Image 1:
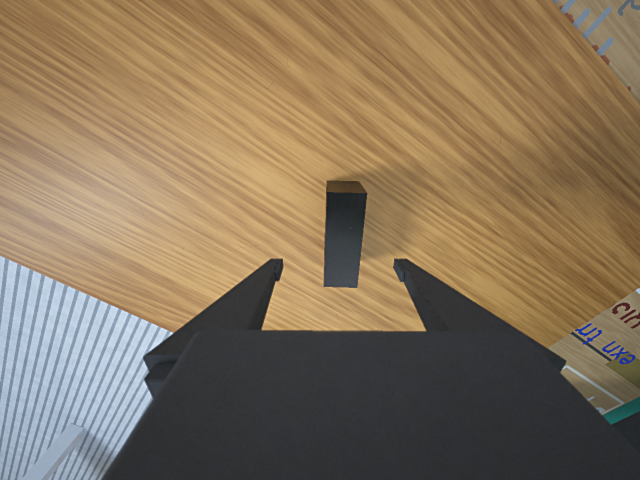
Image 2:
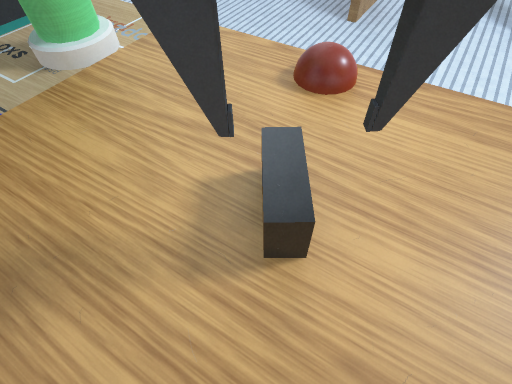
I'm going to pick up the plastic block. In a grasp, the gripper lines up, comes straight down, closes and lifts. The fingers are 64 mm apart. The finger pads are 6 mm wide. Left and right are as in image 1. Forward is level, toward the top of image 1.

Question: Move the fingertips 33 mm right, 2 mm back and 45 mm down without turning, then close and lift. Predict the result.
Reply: A finger hits the plastic block on the way in.

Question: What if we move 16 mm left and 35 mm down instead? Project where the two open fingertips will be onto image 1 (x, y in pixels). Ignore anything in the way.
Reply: [268, 238] and [357, 238]

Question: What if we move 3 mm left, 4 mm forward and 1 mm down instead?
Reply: [277, 256] and [388, 256]
